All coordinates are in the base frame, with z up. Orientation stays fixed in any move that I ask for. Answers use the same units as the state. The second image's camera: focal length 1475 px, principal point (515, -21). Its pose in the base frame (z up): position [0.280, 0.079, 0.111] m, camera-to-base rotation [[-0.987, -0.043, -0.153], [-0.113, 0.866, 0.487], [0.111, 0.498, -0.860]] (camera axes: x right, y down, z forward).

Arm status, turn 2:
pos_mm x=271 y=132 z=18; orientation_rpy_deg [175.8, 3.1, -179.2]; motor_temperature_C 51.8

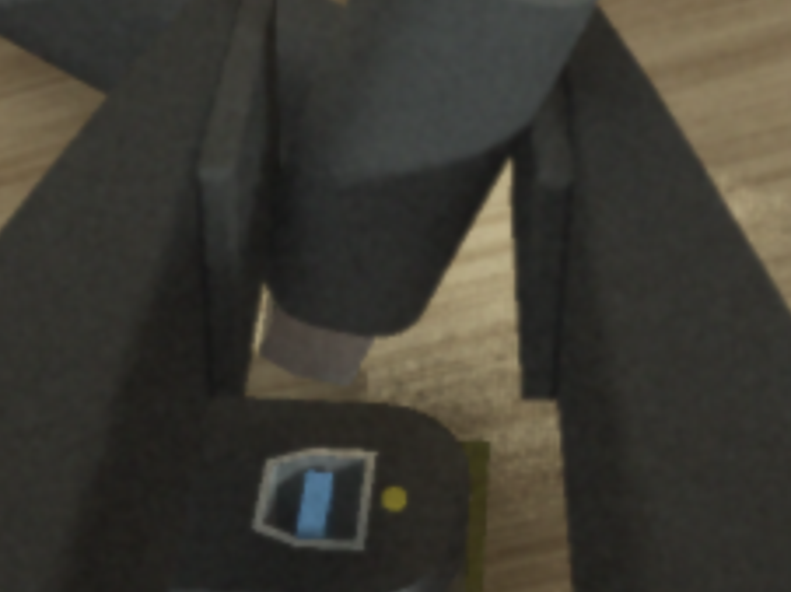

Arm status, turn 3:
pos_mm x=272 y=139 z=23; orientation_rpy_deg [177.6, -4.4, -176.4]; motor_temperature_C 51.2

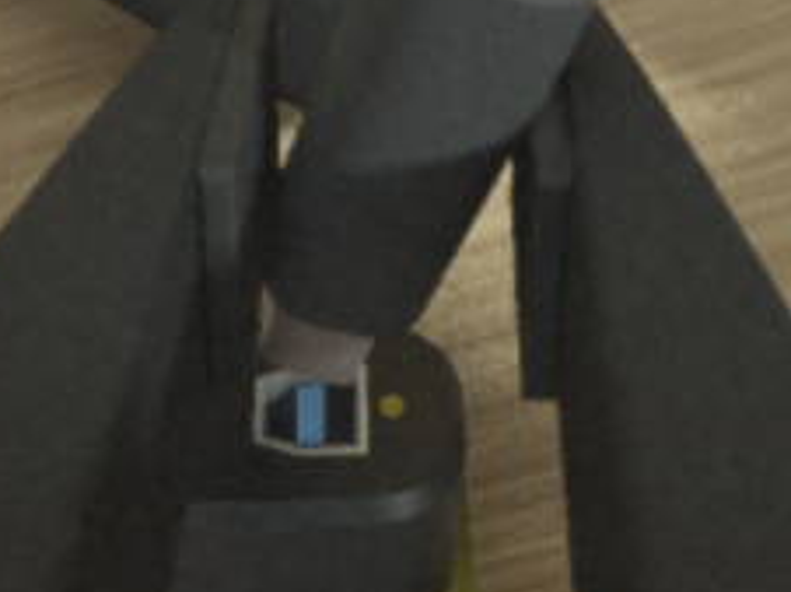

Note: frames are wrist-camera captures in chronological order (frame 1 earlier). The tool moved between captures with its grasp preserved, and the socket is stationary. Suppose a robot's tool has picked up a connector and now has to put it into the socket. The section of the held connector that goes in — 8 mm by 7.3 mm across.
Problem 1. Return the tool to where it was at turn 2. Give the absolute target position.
x=271 y=132 z=18
